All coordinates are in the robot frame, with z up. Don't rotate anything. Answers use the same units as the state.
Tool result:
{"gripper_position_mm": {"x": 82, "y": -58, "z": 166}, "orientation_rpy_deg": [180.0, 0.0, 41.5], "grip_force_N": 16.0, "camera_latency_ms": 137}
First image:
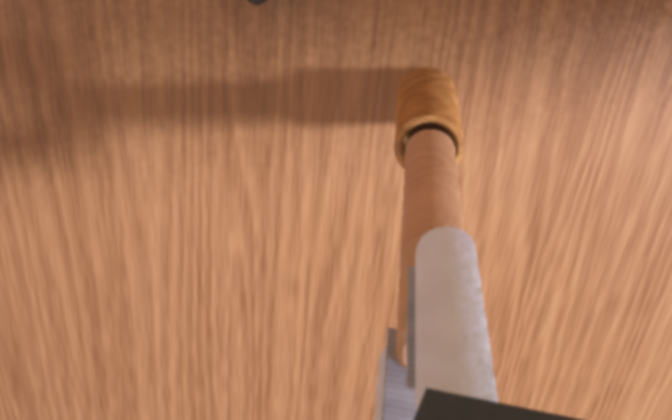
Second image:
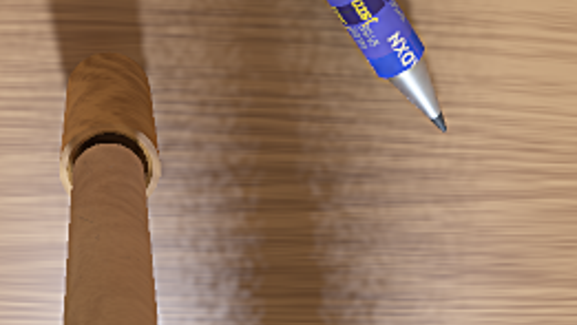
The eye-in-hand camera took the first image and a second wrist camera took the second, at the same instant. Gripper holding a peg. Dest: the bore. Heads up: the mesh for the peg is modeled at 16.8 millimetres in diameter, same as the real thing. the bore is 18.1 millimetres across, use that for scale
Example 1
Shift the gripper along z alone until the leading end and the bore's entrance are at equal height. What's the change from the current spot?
{"x": 0, "y": 0, "z": -1}

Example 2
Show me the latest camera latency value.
137 ms
